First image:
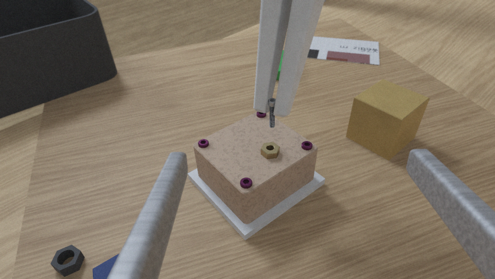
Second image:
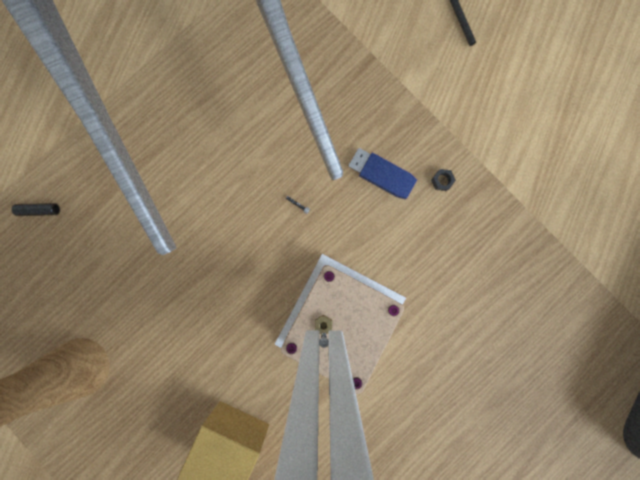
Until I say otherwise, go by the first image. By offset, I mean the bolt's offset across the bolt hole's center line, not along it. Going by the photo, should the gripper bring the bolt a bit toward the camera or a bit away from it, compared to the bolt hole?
A bit toward the camera, 2.4 mm.

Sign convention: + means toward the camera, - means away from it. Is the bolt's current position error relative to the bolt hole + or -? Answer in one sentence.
The error is -.

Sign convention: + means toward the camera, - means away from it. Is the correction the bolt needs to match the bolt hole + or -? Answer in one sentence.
The correction is +.
